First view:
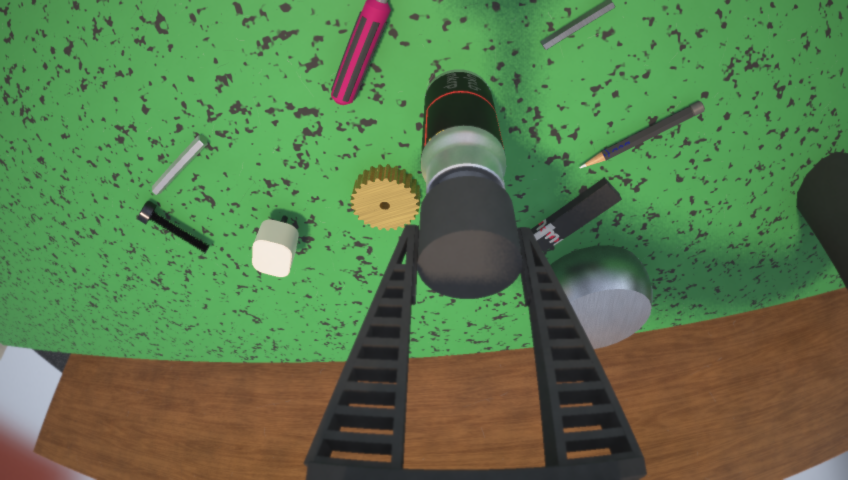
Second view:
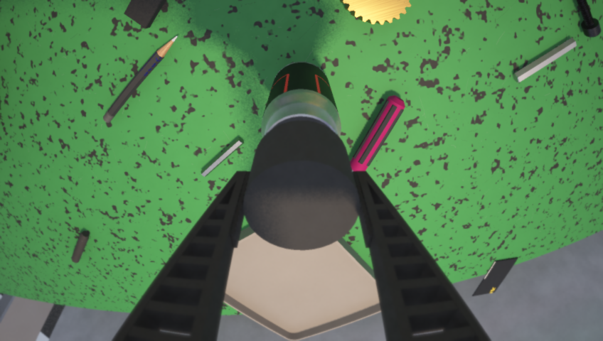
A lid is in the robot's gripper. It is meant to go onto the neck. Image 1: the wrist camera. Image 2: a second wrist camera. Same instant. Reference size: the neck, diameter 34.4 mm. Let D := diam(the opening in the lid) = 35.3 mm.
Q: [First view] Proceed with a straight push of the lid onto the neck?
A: Yes. It's lined up and straight, so push it straight on.
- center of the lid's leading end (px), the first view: [466, 212]
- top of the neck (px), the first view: [465, 197]
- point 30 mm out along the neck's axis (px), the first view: [469, 248]
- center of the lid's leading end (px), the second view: [301, 163]
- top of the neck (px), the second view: [301, 151]
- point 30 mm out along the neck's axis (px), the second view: [301, 193]
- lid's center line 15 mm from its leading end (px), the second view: [301, 184]
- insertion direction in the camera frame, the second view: [0.00, -0.54, 0.84]
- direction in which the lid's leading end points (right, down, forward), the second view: [0.00, -0.54, 0.84]
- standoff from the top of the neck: 9.8 mm
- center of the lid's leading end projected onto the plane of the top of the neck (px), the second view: [301, 151]
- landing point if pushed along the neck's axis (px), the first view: [465, 197]
